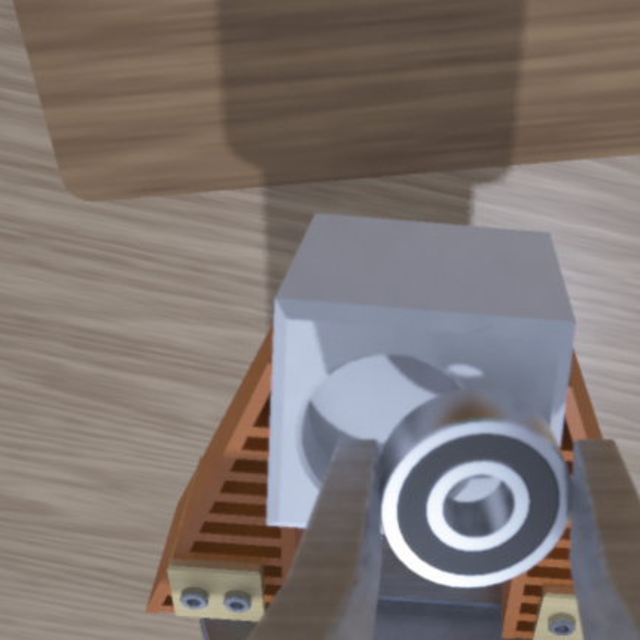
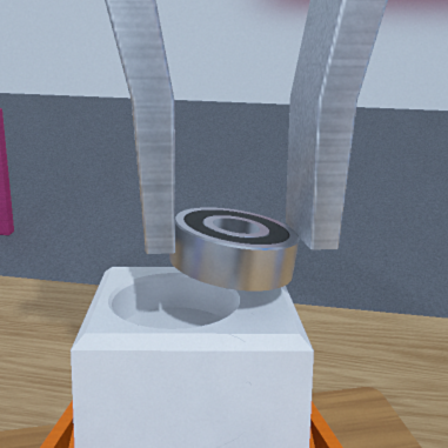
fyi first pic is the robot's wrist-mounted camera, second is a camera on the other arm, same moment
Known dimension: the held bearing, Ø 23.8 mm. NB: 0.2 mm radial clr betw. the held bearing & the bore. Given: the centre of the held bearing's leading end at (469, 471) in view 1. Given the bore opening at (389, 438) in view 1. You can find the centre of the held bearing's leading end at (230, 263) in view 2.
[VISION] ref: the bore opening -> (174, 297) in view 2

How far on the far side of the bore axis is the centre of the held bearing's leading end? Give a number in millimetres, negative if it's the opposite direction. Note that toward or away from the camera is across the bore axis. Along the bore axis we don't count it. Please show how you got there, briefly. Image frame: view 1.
View 1: leading end at (469, 471), bore at (389, 438)
View 2: leading end at (230, 263), bore at (174, 297)
Let g be the gap along the axis, d the offset away from view 1's camera, and s the offset to the right in view 1
s ≈ 10.7 mm
In view 1 it looks 2.9 mm out along the axis: 0.5 g + 0.86 d - 0.07 s = 2.9
In view 2 it looks 6.1 mm out along the axis: 0.91 g - 0.41 d = 6.1
Solving: g = 6.8 mm, d = 0.3 mm
Answer: 0.3
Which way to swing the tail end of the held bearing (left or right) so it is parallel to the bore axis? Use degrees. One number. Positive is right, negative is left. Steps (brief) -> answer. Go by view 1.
Leading end at (469, 471)
10 mm back along its center line: (481, 518)
If it were straight, that would be at (470, 516)
The difference has a component of 11.1 px right
At about 8.39 px/mm, that's 11.1 / 8.39 = 1.3 mm
Its tail end leans asin(1.3 / 10) = 7° that way, so its leading end points left
Answer: -7
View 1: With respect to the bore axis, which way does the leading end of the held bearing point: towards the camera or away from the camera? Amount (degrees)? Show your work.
Leading end at (469, 471)
10 mm back along its center line: (481, 518)
If it were straight, that would be at (470, 516)
The difference has a component of 1.1 px away from the camera
At about 7.31 px/mm, that's 1.1 / 7.31 = 0.2 mm
Its tail end leans asin(0.2 / 10) = 1° that way, so its leading end points towards the camera
Answer: Towards, 1°
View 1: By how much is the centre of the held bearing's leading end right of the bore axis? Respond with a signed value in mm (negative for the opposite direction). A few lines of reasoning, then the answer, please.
Leading end at (469, 471), bore at (389, 438)
Gap along the axis ≈ 6.9 mm
Pushed straight in, it lands at (468, 444)
Its miss has a component of 79.5 px right
Scale that way ≈ 7.39 px/mm
Offset = 79.5 / 7.39 = 10.8 mm
Answer: 10.8
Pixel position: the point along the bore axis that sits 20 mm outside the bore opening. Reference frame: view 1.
(378, 526)
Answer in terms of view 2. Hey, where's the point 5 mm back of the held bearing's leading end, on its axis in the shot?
(234, 239)
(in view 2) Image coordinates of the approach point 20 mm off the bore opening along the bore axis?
(174, 197)
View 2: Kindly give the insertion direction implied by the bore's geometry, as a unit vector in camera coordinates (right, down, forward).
[0.00, 0.98, 0.18]
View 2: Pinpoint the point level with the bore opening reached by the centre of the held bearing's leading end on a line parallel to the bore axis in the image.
(229, 297)
